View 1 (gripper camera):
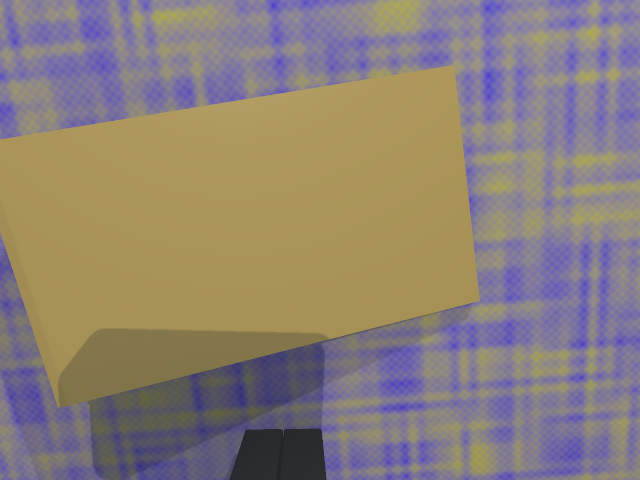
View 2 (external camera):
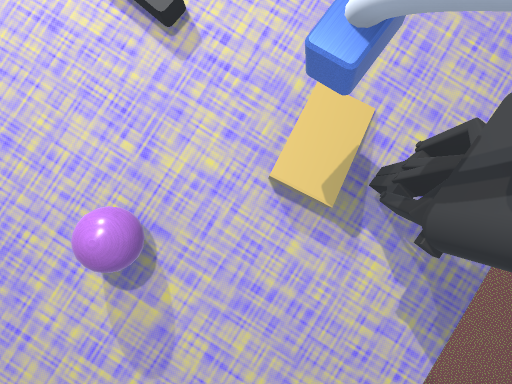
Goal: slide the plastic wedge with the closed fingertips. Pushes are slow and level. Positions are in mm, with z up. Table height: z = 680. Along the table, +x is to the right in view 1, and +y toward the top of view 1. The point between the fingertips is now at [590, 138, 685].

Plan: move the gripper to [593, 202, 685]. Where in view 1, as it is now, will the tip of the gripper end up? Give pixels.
[293, 179]

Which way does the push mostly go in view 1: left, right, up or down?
up

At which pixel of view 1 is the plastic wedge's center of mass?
[210, 237]

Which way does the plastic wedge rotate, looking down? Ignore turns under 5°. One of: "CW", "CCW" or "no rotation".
CCW
